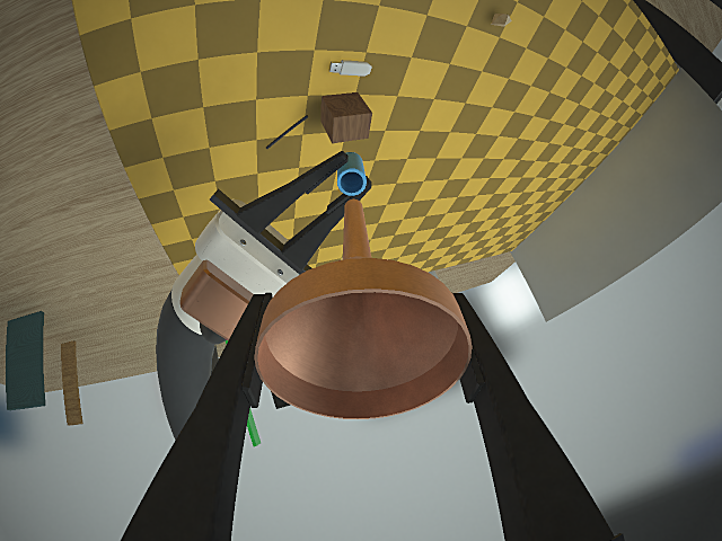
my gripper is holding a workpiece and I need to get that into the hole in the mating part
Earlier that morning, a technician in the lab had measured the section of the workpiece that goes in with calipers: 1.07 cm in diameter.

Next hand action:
It's lined up and straight, so slide it straight in.
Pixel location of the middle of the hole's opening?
[351, 182]
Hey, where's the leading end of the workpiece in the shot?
[353, 207]
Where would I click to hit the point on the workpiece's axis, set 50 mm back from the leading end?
[357, 269]
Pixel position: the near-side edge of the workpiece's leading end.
[353, 199]
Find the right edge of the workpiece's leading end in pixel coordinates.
[362, 206]
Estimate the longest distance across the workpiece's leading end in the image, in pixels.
18 px
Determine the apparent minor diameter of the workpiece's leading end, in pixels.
16 px
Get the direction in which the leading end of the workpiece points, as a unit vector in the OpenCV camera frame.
[-0.02, -0.63, 0.78]
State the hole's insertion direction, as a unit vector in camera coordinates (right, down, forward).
[-0.02, -0.63, 0.78]
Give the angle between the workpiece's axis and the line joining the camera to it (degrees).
25°
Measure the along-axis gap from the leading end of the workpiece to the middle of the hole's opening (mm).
34.0 mm
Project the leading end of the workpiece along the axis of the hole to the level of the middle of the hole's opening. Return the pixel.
[351, 182]
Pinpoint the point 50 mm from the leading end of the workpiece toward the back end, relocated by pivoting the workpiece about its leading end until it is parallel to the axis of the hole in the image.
[357, 269]
